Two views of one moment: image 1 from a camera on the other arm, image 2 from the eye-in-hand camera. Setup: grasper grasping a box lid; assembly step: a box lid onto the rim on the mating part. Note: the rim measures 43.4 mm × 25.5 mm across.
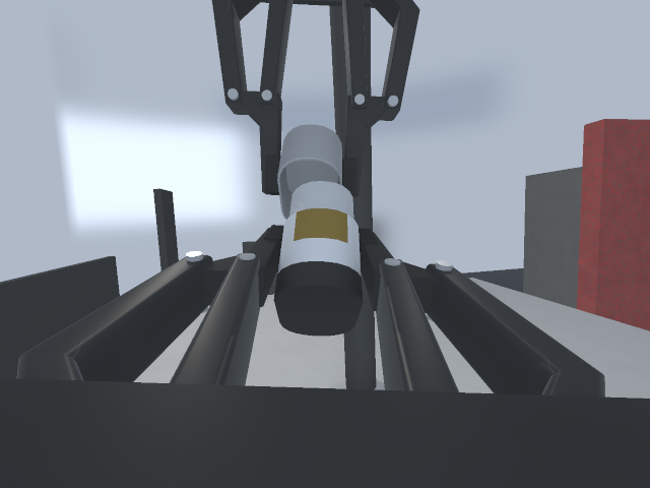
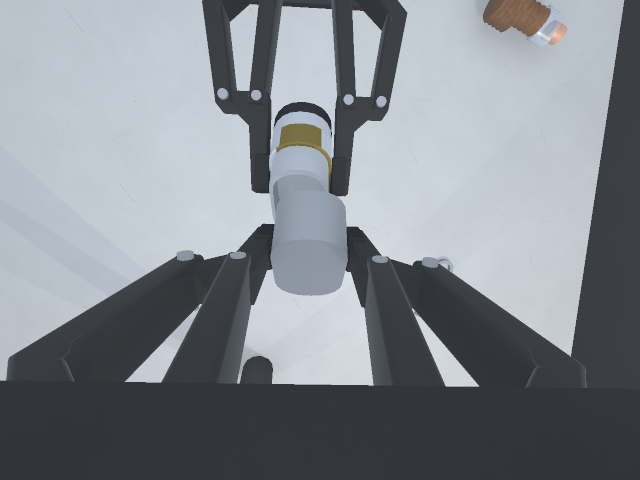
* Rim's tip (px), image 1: [321, 217]
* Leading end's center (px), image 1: [310, 198]
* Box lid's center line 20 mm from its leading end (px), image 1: [312, 169]
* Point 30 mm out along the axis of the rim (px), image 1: [323, 171]
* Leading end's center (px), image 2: [310, 226]
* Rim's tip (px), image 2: [299, 205]
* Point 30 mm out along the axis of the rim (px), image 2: [295, 262]
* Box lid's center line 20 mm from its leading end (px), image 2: [309, 266]
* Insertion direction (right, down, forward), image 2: [0.01, -0.83, 0.56]
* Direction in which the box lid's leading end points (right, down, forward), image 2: [0.02, -0.83, 0.56]
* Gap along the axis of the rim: 11.4 mm
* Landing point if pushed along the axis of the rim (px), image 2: [311, 206]
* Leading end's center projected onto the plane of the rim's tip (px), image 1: [308, 217]
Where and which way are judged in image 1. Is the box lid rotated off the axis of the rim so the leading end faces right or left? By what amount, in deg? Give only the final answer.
0°
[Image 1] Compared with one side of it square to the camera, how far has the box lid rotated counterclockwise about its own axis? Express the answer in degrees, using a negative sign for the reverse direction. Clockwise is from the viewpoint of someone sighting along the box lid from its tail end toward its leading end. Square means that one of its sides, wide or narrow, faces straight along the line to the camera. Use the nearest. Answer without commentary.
-4
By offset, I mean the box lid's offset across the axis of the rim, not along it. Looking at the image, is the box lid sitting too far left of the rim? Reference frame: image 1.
Yes
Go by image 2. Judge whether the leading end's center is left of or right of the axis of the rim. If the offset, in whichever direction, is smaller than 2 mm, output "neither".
Right
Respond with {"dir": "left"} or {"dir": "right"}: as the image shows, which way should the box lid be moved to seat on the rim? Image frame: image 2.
{"dir": "left"}
